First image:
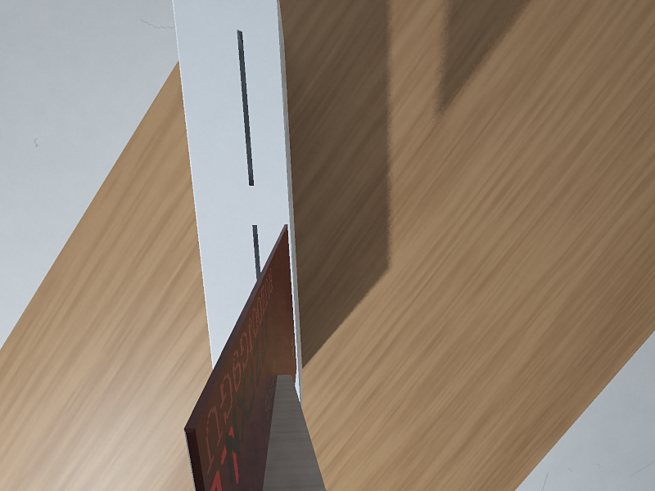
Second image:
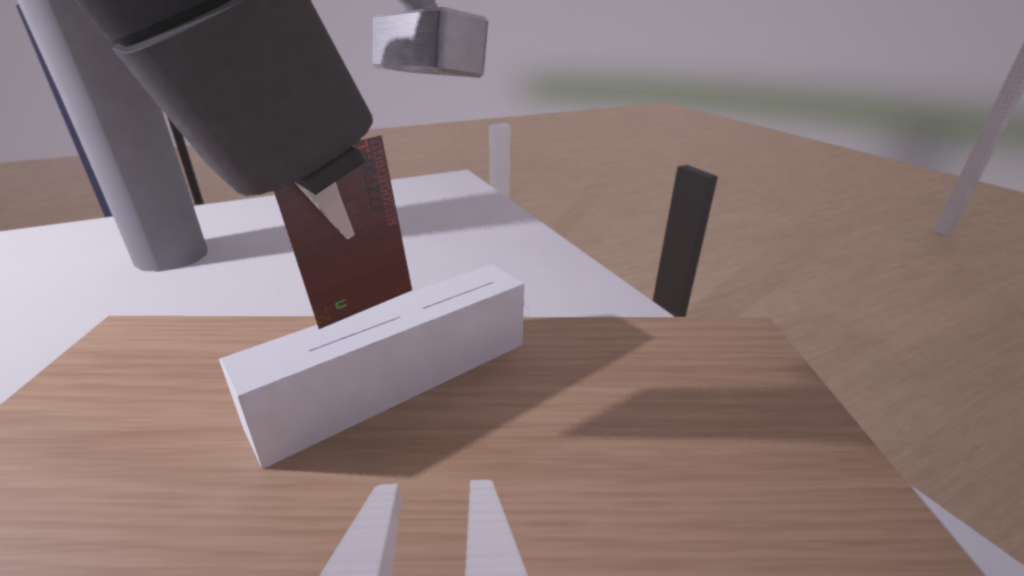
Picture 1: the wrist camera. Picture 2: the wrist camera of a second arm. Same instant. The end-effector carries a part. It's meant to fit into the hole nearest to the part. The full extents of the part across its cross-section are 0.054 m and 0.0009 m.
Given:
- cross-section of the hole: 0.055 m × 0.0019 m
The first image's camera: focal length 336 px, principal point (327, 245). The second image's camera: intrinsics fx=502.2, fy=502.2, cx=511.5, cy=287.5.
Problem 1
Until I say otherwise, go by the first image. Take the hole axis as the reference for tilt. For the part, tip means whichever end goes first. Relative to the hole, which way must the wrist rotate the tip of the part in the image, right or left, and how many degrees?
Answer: Left, 2 degrees
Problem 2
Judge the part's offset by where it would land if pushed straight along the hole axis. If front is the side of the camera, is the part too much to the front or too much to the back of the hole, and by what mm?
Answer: Too much to the front, 6.9 mm.
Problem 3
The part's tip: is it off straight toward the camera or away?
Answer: Toward, by 5°.
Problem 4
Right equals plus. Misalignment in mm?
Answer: 12.2 mm
